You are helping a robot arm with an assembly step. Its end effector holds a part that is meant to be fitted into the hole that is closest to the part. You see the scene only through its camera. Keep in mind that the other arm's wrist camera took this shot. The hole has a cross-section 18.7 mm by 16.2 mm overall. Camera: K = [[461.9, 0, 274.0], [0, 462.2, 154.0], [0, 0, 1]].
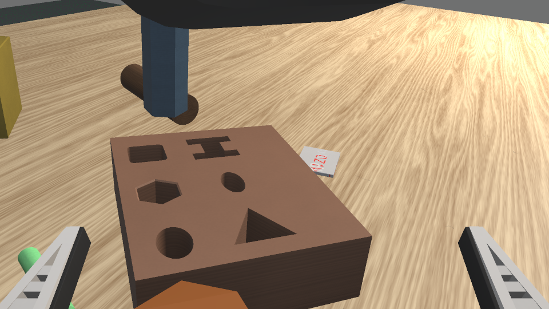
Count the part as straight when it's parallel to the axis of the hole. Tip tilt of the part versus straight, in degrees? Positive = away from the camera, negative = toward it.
+2°
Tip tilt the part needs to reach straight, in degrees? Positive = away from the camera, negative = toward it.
-2°
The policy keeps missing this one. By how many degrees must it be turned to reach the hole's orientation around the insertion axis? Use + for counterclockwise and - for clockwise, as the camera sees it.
-14°
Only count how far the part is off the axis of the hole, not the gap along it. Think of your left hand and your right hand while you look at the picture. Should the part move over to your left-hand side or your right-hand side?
It should move over to the left-hand side.
